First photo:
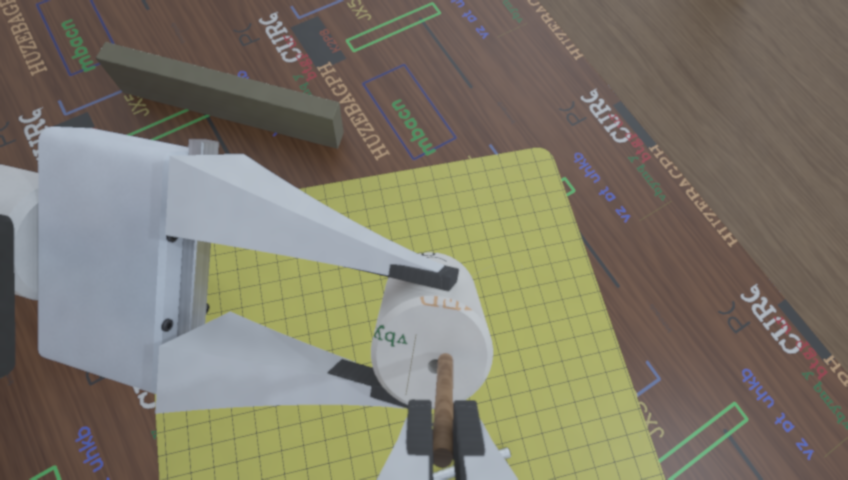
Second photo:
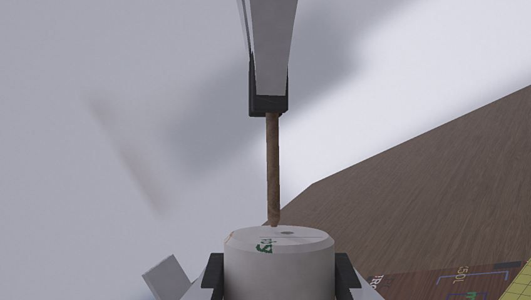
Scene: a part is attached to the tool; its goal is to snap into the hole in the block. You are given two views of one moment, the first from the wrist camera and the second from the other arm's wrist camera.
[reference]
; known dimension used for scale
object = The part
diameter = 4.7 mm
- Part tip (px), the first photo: (445, 356)
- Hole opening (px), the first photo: (435, 366)
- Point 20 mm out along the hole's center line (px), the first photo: (436, 399)
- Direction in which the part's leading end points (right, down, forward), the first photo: [0.06, -0.19, 0.98]
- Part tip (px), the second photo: (274, 226)
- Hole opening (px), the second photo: (287, 232)
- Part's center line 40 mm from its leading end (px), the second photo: (272, 117)
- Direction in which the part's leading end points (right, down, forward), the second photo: [0.02, 1.00, 0.00]
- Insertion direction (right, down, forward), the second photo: [0.00, 1.00, -0.06]
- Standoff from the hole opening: 1.8 mm
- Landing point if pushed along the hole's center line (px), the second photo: (274, 231)
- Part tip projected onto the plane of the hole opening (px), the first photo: (445, 353)
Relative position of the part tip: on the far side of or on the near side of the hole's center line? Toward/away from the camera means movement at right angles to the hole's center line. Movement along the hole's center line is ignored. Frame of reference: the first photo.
Near side
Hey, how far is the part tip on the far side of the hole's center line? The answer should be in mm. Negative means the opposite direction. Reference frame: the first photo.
-4.0
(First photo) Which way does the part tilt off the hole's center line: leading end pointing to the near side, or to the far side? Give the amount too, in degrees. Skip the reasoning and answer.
Far side, 2 degrees
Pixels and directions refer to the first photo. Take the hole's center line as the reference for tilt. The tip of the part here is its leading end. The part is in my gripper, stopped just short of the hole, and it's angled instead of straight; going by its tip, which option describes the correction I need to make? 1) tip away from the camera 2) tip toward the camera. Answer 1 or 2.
2
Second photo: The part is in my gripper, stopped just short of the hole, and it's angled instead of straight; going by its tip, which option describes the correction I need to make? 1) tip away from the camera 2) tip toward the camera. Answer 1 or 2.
2
